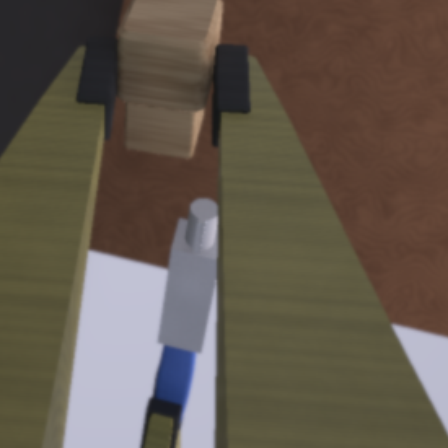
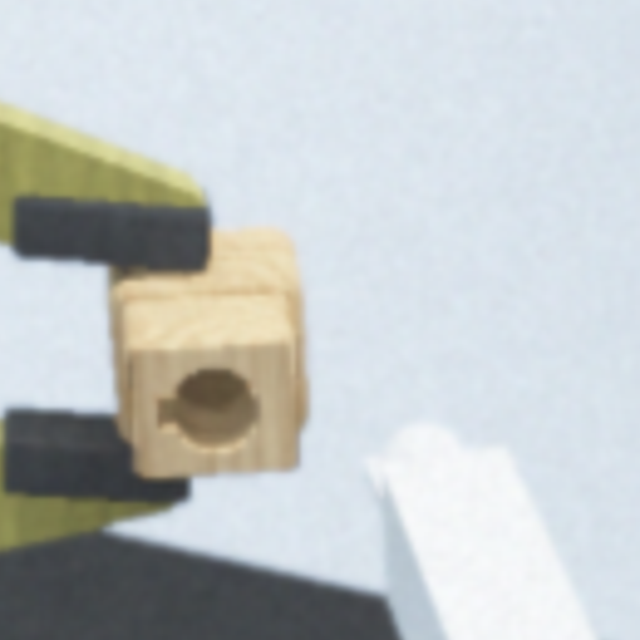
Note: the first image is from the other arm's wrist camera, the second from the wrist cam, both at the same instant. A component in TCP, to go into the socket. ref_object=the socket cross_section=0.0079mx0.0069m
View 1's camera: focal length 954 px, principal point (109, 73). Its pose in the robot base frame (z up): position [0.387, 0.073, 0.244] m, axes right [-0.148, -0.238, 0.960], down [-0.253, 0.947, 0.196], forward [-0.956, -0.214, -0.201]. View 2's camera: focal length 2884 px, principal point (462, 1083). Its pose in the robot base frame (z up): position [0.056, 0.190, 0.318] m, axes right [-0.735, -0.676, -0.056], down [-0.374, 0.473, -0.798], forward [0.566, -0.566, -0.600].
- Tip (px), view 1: (204, 209)
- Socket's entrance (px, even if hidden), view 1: (164, 130)
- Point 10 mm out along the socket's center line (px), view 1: (162, 174)
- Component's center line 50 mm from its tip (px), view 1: (179, 350)
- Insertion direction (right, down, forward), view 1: [0.01, -0.82, -0.57]
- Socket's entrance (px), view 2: (215, 410)
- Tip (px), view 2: (420, 462)
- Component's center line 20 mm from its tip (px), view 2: (474, 594)
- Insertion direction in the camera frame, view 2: [-0.11, -0.57, 0.82]
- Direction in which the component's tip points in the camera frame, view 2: [-0.19, -0.61, 0.77]
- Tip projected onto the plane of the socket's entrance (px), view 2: (385, 318)
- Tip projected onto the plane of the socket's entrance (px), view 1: (216, 90)
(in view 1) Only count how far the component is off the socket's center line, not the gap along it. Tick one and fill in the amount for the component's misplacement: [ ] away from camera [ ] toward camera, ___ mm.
Away from camera, 13.3 mm
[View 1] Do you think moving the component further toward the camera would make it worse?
No
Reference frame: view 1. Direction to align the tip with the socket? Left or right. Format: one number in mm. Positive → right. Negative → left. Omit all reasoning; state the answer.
-8.6
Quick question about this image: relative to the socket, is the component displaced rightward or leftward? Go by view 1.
It's displaced rightward.
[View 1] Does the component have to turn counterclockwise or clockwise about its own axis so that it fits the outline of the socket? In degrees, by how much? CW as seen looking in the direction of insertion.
Clockwise, 1°
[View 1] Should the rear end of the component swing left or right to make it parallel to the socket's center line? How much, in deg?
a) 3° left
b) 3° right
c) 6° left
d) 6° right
b
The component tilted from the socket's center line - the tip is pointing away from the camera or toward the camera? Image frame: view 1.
Toward
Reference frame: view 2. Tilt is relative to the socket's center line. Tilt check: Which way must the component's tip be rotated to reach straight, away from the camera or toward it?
The tip must be rotated 4° away from the camera.
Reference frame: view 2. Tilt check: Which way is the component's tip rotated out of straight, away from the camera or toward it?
The tip is rotated 4° toward the camera.
